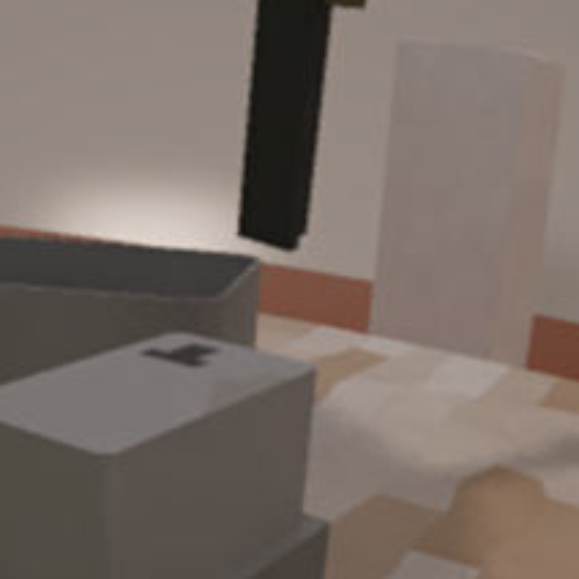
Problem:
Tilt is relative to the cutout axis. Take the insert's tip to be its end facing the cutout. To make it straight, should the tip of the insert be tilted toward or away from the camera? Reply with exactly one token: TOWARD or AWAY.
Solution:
TOWARD

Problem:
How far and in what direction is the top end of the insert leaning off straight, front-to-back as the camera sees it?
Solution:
10° toward the camera

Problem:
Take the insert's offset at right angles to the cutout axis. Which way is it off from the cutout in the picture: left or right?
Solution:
Right

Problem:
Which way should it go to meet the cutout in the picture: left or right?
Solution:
Left

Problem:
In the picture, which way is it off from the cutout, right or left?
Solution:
right

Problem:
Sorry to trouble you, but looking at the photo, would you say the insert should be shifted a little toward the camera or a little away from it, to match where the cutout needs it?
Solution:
toward

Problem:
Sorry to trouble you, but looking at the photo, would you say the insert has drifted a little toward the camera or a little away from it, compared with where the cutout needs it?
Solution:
away

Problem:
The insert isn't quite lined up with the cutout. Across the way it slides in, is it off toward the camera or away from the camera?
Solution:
away
